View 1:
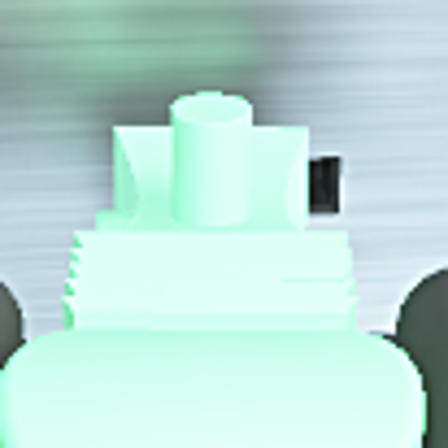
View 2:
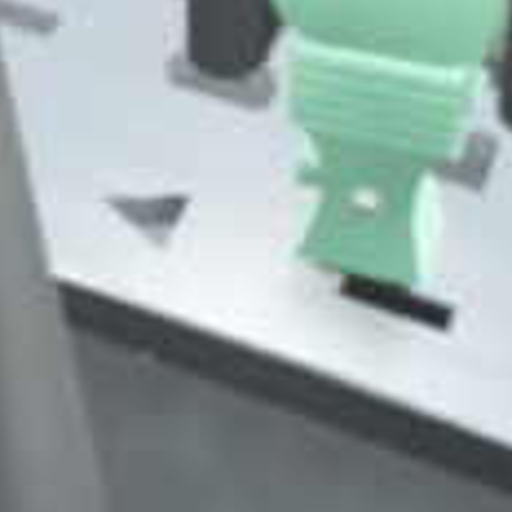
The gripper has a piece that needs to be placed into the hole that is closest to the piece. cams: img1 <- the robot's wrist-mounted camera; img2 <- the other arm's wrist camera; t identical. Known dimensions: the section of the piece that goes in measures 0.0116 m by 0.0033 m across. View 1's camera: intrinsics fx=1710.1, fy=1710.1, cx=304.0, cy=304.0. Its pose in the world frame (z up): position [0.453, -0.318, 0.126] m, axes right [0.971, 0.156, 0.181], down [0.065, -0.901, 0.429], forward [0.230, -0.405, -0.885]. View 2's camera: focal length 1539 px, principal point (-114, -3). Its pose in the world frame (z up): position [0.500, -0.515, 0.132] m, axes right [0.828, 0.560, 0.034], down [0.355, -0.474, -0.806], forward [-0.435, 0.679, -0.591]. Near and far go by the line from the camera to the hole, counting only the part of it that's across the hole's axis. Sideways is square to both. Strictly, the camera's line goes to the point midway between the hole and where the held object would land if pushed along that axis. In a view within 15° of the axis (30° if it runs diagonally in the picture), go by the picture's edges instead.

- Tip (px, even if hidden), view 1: (211, 172)
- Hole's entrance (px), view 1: (261, 189)
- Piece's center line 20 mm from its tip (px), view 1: (211, 281)
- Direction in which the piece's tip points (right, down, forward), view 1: [-0.05, -0.47, 0.88]
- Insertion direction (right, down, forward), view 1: [-0.18, -0.43, 0.88]
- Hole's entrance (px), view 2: (396, 300)
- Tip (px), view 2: (366, 269)
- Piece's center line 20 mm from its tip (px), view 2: (378, 147)
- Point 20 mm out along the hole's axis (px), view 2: (436, 181)
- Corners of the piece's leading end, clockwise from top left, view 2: (324, 250), (414, 272), (409, 289), (318, 266)
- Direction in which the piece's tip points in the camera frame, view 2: [0.10, 0.82, 0.57]
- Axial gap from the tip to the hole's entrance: 1.2 mm
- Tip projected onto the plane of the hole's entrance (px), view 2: (363, 276)
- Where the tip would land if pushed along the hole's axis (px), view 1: (209, 167)

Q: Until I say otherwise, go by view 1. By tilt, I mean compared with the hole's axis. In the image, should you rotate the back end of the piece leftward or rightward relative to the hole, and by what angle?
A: Rightward, 8°

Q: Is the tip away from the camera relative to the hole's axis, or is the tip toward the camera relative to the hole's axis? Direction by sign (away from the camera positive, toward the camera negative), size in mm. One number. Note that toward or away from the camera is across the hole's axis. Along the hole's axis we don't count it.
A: -3.6

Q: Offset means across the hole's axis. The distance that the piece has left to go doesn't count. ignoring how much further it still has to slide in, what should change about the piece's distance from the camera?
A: make it farther

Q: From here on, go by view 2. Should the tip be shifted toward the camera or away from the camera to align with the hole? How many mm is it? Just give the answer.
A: 2.2 mm toward

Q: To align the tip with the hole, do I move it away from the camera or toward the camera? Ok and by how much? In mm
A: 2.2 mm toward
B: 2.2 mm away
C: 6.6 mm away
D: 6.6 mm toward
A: A
